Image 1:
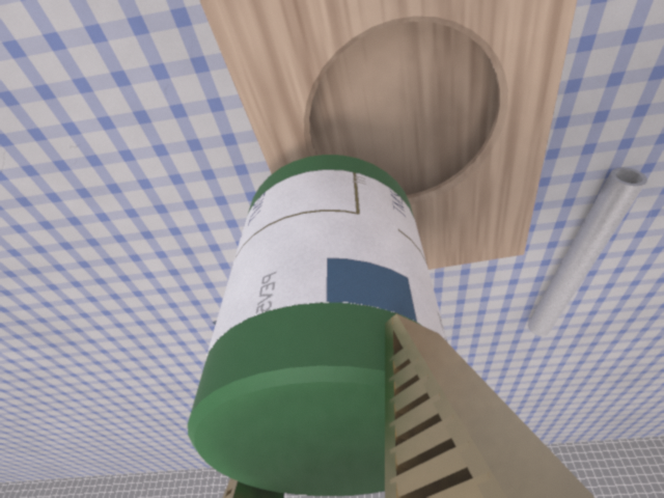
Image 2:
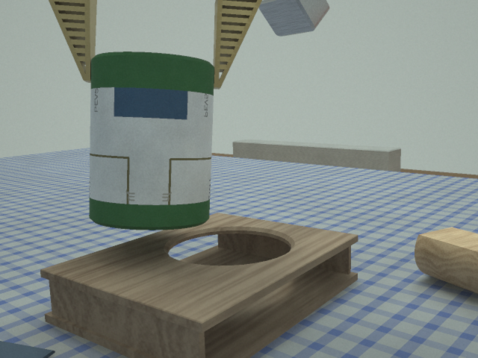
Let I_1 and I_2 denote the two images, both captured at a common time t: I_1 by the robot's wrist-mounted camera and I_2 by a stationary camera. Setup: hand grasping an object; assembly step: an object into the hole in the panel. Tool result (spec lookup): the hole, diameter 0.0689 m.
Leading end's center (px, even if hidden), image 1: [330, 226]
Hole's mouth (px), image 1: [403, 129]
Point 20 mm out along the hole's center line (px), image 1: [412, 160]
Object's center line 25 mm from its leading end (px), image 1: [330, 269]
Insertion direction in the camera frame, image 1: [-0.02, -0.73, 0.68]
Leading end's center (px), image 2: [150, 219]
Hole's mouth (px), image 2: [229, 243]
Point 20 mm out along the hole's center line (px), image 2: [228, 208]
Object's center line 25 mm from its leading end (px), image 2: [151, 174]
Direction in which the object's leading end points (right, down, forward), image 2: [-0.04, 1.00, 0.09]
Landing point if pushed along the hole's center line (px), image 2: [151, 246]
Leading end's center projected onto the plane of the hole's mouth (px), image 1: [329, 202]
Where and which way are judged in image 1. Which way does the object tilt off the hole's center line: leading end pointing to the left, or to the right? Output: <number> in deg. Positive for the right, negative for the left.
0
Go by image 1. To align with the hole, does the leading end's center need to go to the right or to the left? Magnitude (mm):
Right, 32 mm
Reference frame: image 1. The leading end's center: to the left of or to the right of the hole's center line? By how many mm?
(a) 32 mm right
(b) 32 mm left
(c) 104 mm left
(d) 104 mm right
b
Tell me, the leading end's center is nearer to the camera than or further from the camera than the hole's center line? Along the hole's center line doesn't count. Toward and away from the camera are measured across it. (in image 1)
Further
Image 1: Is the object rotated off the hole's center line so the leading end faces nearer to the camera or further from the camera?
Further
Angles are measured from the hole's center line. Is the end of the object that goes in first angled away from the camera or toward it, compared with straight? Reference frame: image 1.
away
